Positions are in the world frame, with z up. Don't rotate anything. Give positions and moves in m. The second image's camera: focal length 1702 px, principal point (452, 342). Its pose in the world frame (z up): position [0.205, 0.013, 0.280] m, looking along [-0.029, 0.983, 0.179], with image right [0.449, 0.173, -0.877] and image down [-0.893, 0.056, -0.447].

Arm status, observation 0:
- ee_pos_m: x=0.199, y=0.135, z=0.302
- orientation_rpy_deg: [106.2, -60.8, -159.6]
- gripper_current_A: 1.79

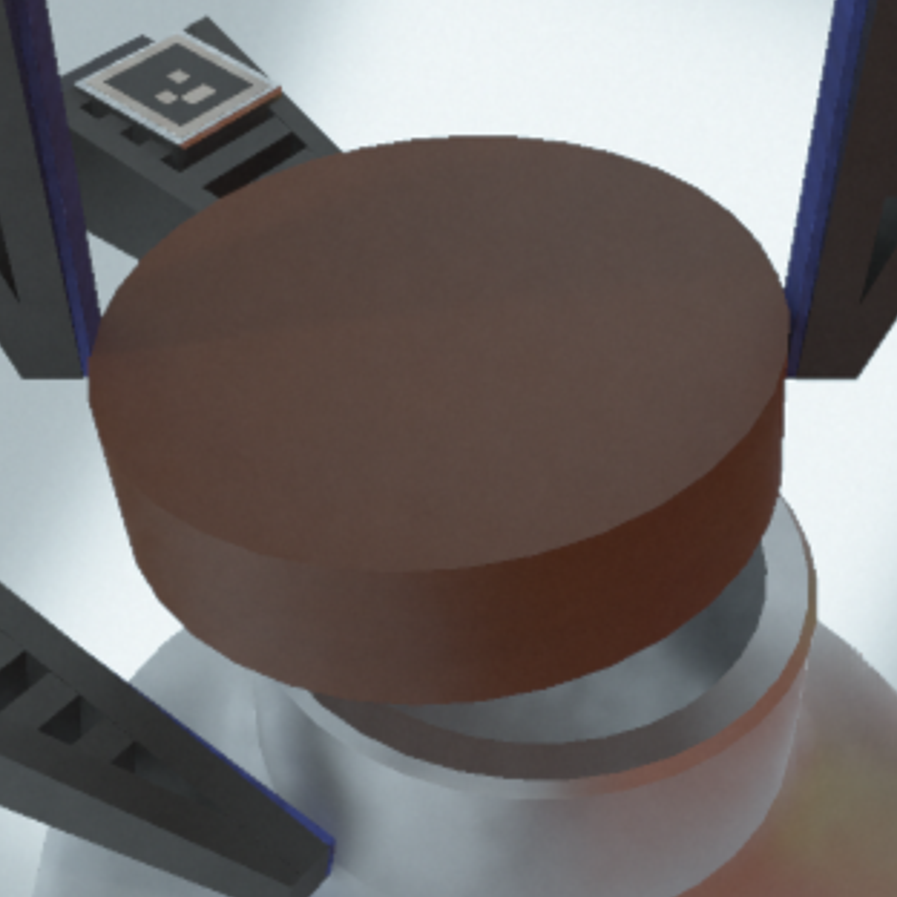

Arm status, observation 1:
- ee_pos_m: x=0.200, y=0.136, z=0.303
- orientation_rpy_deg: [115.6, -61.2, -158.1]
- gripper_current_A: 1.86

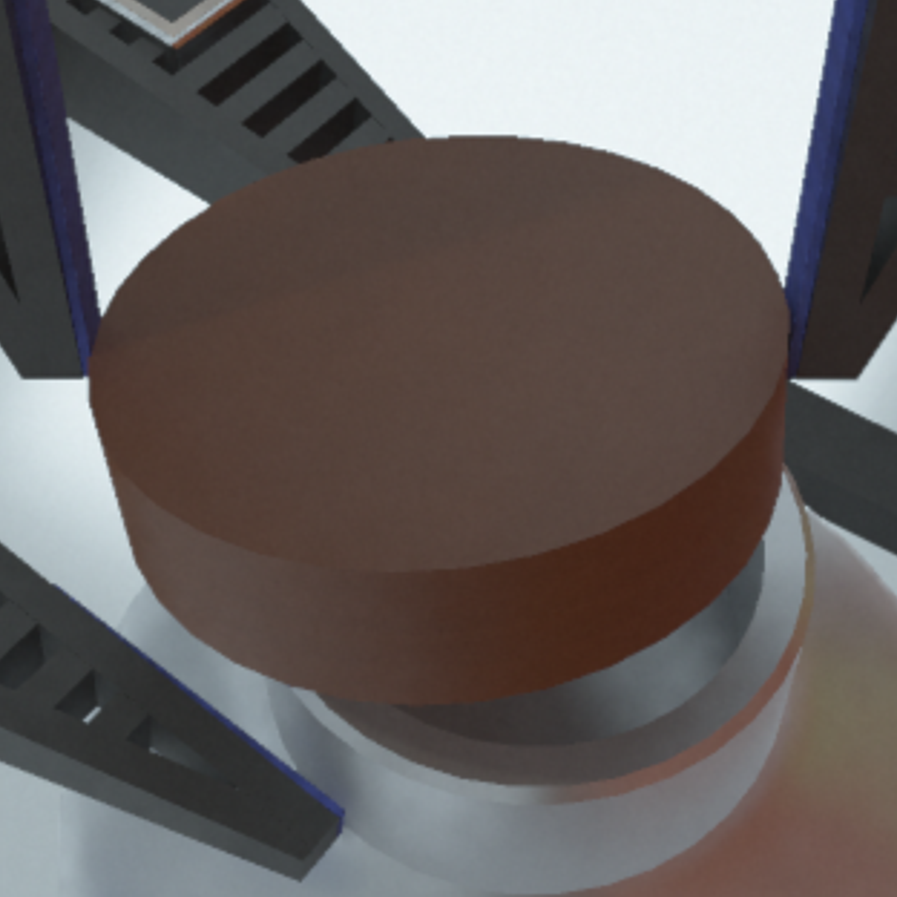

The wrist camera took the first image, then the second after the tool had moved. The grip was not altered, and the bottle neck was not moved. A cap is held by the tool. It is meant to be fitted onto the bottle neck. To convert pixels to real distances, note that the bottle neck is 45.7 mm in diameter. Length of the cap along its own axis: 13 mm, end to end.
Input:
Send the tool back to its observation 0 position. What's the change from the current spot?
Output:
x=-0.001, y=-0.001, z=-0.001

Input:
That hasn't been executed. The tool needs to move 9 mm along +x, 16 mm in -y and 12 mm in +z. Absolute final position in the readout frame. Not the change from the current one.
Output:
x=0.209, y=0.120, z=0.315
